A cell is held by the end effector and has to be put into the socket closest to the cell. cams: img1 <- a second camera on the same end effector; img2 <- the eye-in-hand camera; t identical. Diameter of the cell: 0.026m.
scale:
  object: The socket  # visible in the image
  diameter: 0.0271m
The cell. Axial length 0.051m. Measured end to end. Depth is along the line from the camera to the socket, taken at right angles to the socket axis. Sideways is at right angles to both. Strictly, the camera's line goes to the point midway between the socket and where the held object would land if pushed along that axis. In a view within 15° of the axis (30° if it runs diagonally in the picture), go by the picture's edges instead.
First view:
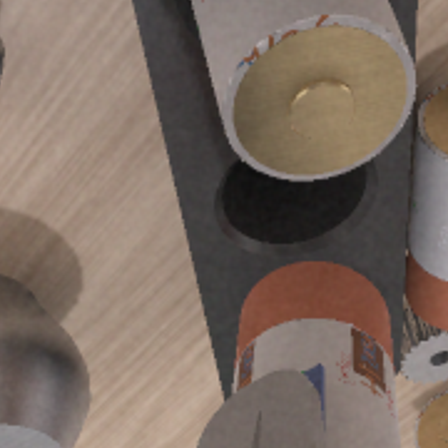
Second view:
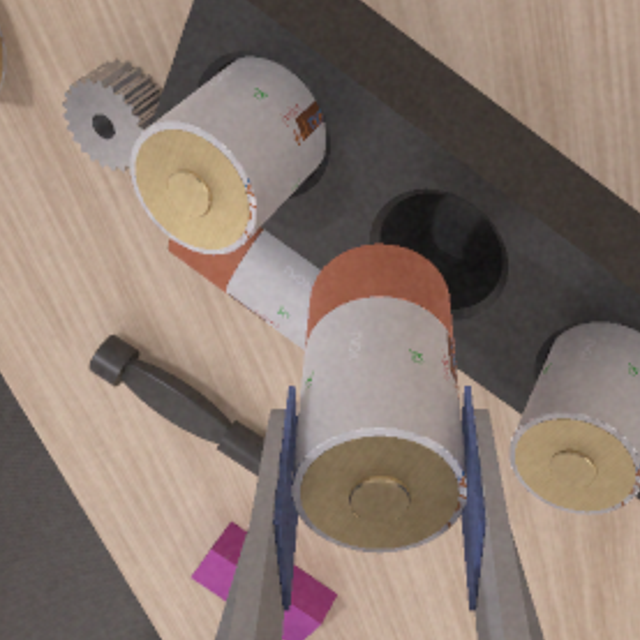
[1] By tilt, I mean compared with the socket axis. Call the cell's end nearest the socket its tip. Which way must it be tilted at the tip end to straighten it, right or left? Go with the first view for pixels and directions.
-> left

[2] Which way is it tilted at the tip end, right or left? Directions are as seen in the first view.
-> right

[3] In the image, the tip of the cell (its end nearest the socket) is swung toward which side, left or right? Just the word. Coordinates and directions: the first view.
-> right

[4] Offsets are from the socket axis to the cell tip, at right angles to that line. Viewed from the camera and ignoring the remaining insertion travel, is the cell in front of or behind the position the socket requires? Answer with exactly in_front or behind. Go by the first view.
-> behind

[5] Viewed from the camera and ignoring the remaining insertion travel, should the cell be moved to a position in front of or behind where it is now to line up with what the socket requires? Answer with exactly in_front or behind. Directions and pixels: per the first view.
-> in_front

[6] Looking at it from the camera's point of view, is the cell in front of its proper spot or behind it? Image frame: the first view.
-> behind

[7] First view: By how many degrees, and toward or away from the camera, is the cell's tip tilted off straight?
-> 20 degrees, away from the camera.

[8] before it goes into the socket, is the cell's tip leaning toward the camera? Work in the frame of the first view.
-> no

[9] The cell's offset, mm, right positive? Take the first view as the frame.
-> -3.3 mm
